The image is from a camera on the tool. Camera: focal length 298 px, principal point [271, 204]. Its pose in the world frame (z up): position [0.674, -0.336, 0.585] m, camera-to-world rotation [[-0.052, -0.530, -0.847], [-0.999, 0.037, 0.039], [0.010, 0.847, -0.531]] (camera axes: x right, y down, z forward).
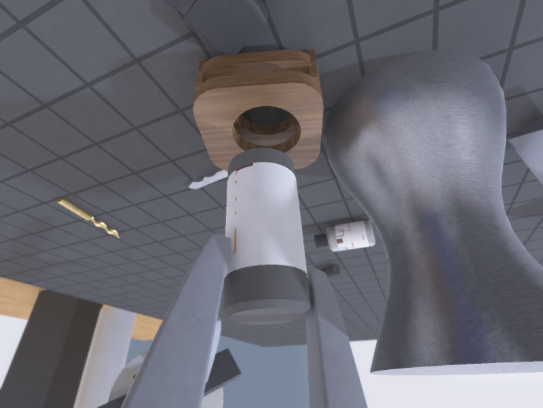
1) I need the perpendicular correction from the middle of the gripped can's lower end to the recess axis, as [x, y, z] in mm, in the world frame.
[4.7, -2.6, 0.0]
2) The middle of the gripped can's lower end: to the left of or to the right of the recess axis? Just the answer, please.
Left
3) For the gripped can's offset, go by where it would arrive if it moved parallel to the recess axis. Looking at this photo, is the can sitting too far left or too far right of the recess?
It's sitting too far left.
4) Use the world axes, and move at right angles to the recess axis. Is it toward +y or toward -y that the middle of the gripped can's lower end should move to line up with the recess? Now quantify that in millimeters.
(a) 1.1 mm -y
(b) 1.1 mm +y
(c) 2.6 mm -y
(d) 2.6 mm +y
c
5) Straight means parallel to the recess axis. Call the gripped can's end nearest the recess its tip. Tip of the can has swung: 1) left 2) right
1
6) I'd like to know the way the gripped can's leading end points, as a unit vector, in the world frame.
[0.00, 0.04, -1.00]
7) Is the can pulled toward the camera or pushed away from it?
pushed
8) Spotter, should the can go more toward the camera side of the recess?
Yes
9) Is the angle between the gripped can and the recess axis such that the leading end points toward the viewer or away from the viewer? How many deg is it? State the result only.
0°
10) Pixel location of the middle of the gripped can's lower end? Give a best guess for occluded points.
[261, 166]
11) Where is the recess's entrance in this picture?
[266, 133]
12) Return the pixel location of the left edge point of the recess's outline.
[232, 133]
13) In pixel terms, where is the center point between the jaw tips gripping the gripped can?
[269, 256]
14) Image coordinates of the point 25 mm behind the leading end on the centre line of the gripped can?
[263, 217]
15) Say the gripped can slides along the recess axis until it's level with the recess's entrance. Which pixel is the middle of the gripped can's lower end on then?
[261, 141]
